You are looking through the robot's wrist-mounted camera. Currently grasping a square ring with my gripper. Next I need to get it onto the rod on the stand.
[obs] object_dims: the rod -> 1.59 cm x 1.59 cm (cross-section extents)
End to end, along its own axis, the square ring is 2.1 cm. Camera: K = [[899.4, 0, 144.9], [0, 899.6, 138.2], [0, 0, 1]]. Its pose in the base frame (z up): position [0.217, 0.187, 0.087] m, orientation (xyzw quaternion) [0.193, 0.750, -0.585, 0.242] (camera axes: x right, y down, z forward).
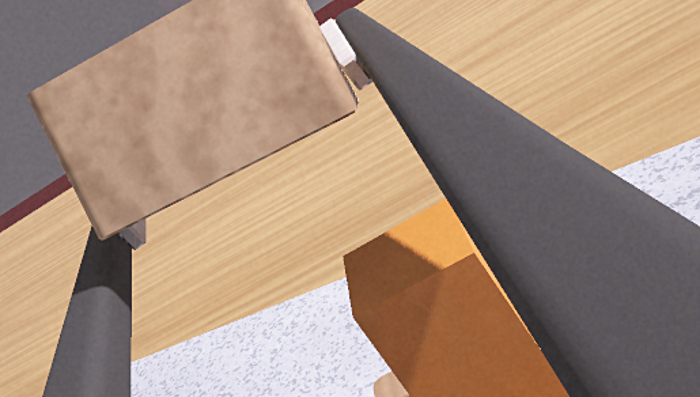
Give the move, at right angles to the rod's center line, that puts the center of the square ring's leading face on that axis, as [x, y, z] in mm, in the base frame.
[-10.8, 15.8, 0.0]

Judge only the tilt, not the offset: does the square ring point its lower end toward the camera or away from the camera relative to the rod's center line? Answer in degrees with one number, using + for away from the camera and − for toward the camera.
-15.4

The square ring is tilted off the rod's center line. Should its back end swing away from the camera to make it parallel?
No

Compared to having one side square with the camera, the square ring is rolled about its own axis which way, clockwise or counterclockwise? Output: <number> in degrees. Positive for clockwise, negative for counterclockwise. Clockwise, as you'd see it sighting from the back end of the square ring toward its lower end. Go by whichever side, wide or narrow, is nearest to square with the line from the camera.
9.7

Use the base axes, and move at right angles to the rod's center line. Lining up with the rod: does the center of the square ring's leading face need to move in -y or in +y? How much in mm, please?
+y, 16 mm

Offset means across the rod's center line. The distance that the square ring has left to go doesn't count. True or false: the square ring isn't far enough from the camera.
False

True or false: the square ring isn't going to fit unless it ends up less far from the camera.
True

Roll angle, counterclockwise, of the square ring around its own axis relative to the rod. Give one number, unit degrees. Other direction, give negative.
2.7

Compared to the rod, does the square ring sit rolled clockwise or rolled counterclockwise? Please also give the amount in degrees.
Counterclockwise, 2.7°

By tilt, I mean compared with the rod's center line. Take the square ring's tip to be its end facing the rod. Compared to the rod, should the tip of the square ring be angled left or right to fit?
Right.

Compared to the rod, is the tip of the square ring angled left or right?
Left.

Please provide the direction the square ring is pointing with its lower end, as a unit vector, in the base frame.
[0.13, 0.27, -0.95]

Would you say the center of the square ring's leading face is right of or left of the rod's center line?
Left

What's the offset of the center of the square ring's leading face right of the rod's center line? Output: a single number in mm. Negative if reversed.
-10

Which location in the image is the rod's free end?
(402, 254)

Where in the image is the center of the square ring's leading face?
(241, 165)

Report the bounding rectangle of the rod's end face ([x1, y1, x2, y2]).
[342, 196, 474, 317]

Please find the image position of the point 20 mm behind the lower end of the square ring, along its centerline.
(176, 39)

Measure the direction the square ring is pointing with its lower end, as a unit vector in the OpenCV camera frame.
[0.46, 0.89, -0.05]

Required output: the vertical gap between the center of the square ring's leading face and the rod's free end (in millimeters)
17 mm

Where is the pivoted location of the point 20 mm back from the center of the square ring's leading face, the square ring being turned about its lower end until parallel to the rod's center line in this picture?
(158, 50)

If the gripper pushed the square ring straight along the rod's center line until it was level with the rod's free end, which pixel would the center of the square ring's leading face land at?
(307, 255)
